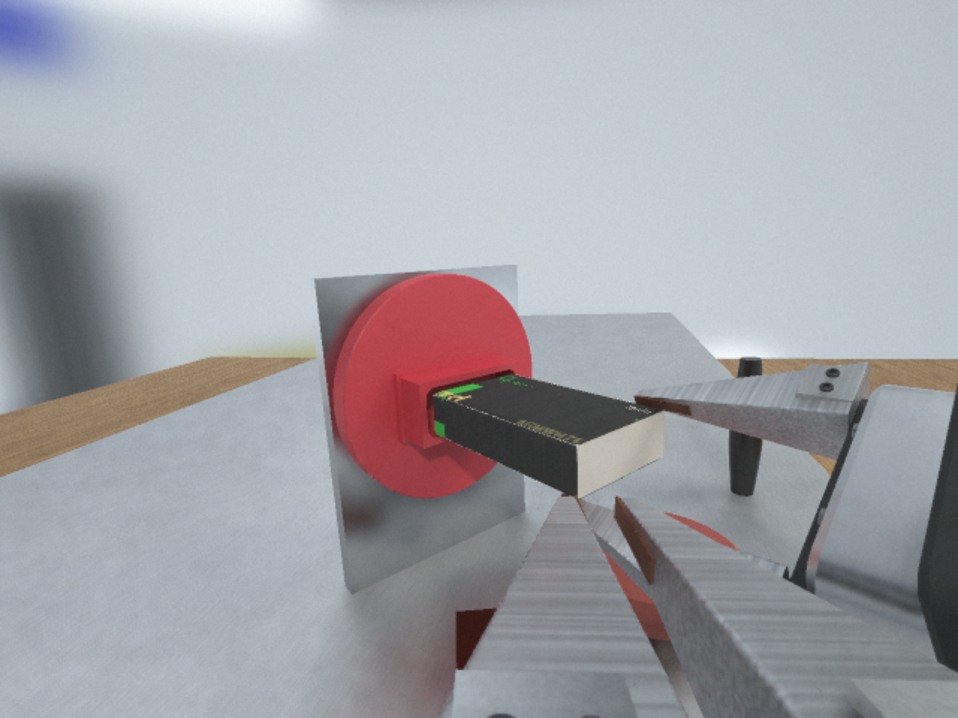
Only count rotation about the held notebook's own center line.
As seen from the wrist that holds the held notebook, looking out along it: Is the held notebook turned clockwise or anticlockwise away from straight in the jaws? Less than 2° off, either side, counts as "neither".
clockwise

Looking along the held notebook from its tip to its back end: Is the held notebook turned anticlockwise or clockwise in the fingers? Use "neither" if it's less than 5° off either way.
anticlockwise

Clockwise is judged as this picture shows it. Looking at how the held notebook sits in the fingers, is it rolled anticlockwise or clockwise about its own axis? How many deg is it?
28° clockwise
